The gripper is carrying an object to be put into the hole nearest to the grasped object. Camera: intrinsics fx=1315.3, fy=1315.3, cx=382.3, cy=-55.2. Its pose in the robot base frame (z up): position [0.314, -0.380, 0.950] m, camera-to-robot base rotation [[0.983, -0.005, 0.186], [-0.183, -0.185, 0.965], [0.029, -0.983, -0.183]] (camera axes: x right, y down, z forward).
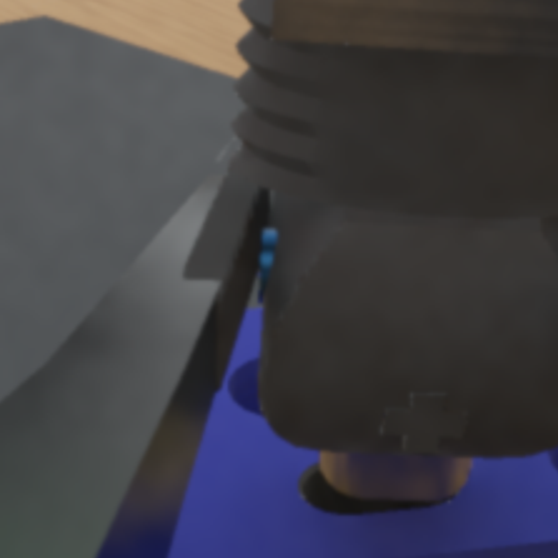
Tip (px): [394, 465]
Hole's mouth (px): [380, 481]
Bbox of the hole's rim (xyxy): [302, 453, 456, 512]
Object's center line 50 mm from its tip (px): [442, 141]
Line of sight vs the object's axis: 41°
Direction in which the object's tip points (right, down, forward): [-0.10, 0.88, 0.46]
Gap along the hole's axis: 2.8 mm
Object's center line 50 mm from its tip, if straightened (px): [407, 82]
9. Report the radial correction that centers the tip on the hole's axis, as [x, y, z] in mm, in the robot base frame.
[-1.5, 1.1, 0.0]
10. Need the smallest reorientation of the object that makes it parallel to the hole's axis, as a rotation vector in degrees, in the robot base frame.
[-17, -1, 0]
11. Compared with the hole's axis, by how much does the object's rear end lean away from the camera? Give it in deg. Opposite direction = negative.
-17
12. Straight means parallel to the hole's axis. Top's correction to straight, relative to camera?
17° away from the camera.
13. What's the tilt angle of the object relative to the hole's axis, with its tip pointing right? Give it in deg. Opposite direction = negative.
-5
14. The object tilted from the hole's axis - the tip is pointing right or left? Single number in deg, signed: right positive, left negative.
-5
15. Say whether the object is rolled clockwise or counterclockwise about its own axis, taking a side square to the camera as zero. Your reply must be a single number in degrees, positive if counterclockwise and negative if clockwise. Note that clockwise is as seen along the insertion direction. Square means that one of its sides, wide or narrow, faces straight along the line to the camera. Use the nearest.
9
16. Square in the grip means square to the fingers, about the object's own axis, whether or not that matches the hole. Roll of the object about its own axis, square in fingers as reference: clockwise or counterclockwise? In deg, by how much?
Counterclockwise, 5°
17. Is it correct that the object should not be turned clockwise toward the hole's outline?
Yes
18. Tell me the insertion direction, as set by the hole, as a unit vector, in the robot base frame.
[0.00, 0.00, -1.00]
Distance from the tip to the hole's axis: 1.8 mm
